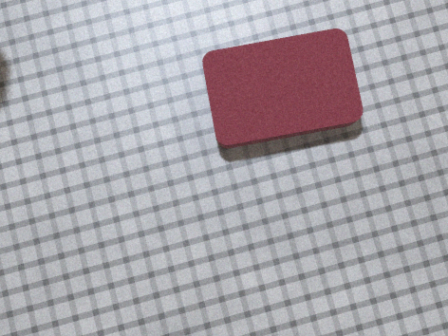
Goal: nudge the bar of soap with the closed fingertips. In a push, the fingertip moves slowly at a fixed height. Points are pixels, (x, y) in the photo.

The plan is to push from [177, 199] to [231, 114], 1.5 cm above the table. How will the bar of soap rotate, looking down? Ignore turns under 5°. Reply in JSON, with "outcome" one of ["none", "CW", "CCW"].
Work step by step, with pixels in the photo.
In the photo, it goes mostly up.
The center of mass is at [280, 89].
The push's line passes left of the center of mass.
Pushing up, left of the center of mass, turns it clockwise.
Answer: {"outcome": "CW"}
